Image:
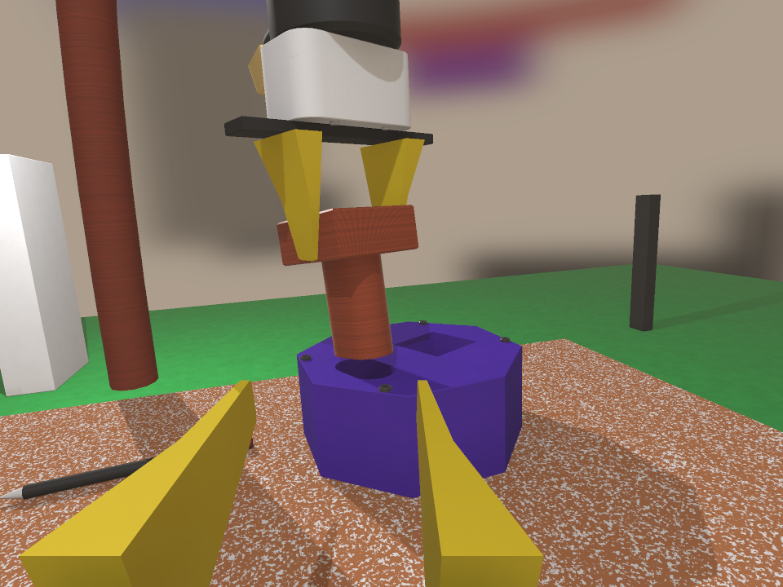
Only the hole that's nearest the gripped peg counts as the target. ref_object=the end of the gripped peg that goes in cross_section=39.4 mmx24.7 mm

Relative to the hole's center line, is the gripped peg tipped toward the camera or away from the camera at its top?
Away
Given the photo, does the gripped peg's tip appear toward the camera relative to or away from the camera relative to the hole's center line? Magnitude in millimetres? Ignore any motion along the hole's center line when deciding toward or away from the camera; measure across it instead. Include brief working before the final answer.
Tip at (363, 352), hole at (364, 368)
Gap along the axis ≈ 9.2 mm
Pushed straight in, it lands at (364, 368)
Its miss has a component of 0.0 px toward the camera
Scale that way ≈ 0.59 px/mm
Offset = 0.0 / 0.59 = 0.0 mm
Answer: 0.0 mm
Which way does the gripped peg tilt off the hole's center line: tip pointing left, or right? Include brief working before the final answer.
Tip at (363, 352)
50 mm back along its center line: (351, 266)
If it were straight, that would be at (358, 267)
The difference has a component of 6.4 px left
At about 1.78 px/mm, that's 6.4 / 1.78 = 3.6 mm
Its top leans asin(3.6 / 50) = 4° that way, so its tip points right
Answer: Right
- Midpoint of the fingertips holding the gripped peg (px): (351, 254)
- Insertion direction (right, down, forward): [0.05, 0.98, 0.19]
